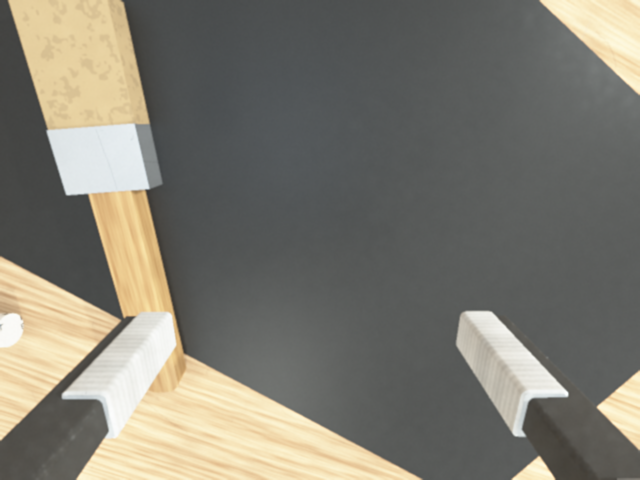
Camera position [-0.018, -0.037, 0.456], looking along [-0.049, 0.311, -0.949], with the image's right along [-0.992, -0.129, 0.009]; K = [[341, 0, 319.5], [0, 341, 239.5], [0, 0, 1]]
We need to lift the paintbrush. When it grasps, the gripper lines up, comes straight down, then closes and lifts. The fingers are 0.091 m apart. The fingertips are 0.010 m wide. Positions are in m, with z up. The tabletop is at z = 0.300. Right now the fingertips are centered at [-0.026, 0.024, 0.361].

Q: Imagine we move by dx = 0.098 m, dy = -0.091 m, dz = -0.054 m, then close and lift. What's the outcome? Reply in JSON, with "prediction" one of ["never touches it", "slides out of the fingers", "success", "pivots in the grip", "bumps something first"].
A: {"prediction": "success"}

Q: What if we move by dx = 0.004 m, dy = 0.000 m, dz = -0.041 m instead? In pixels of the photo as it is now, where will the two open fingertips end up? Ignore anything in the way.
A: [201, 275] and [411, 275]
